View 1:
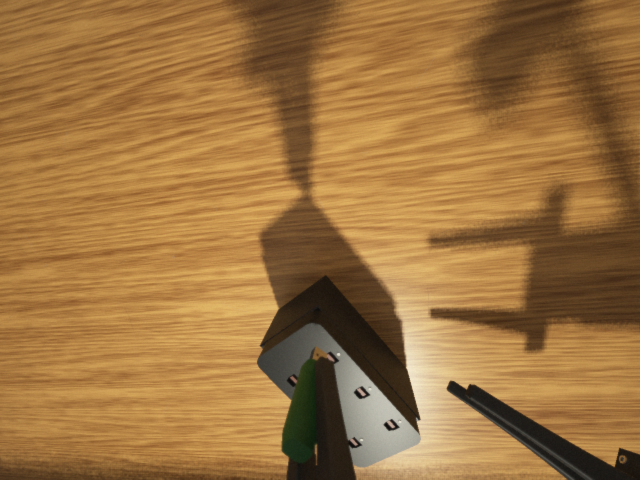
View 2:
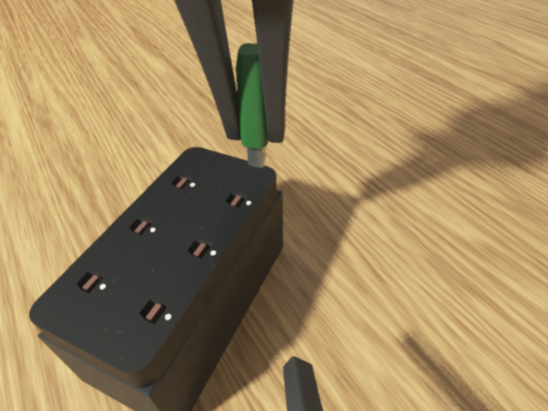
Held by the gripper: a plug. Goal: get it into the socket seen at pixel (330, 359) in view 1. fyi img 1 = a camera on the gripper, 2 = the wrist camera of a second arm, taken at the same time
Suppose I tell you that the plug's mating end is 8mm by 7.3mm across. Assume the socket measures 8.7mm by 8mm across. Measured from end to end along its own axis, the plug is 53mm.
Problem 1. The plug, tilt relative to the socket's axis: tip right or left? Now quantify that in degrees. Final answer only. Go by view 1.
Right, 1°
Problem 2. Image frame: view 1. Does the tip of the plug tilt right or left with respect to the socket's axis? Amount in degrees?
Right, 1°
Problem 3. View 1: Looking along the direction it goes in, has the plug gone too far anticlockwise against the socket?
Yes
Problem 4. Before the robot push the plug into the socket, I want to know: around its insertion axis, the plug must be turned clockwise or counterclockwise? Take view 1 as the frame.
Clockwise
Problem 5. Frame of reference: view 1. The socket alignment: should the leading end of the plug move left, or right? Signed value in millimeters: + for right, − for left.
7.5
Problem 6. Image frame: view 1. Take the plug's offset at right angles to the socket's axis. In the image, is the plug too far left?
Yes
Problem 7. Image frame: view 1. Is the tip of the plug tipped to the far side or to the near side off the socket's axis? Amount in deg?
Far side, 1°
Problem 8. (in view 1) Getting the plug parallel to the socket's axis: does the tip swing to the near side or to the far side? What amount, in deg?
Near side, 1°
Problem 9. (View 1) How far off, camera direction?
13.3 mm too close to the camera.
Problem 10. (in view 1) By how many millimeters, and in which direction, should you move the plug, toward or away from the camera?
13.3 mm away from the camera
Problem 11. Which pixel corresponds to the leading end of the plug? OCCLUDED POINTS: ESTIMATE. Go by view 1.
(318, 353)
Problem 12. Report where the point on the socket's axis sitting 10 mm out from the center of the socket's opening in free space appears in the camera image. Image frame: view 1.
(328, 371)
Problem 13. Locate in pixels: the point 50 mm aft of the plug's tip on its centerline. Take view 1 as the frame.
(298, 443)
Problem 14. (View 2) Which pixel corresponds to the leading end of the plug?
(256, 161)
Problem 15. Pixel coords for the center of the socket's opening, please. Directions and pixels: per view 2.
(235, 199)
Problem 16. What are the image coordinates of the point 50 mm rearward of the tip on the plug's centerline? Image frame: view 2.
(251, 56)
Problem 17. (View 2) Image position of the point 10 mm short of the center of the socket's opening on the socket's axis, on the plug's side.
(233, 183)
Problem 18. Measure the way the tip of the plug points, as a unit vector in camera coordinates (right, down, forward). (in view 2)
[0.01, 0.72, 0.70]
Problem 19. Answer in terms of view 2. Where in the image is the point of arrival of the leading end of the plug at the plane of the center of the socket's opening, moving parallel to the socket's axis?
(258, 182)
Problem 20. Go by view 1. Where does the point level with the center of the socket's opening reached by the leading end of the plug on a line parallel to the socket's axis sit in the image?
(320, 339)
